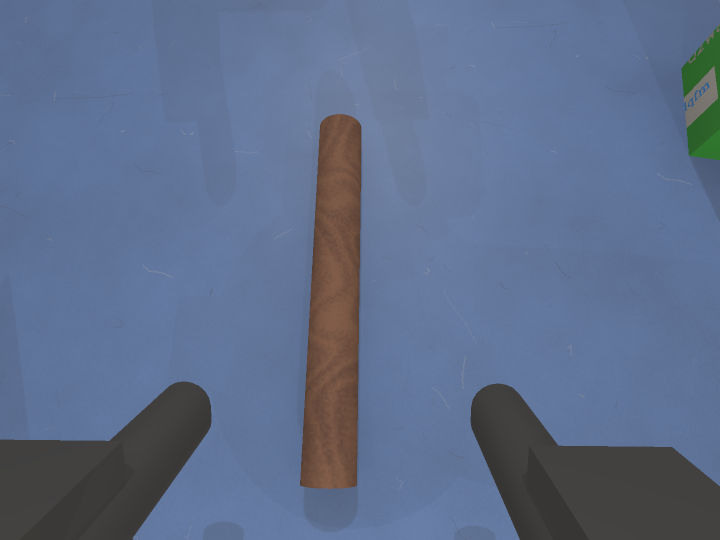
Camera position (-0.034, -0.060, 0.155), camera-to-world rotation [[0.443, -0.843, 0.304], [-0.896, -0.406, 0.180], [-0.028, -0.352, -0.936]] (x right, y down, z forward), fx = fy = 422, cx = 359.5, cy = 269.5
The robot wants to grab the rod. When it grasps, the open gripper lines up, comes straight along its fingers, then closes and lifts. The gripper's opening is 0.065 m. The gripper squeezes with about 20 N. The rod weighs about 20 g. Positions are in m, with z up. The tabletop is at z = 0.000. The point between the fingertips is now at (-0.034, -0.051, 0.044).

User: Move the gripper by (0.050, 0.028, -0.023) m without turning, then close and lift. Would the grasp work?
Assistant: No

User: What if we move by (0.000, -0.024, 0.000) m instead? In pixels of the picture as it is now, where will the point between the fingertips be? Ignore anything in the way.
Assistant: (430, 460)

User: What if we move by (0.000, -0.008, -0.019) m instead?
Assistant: (368, 427)

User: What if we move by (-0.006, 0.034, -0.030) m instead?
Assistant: (247, 383)

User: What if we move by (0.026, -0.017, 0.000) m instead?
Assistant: (442, 349)

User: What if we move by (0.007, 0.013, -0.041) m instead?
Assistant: (324, 382)

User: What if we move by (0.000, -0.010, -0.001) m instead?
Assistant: (377, 432)
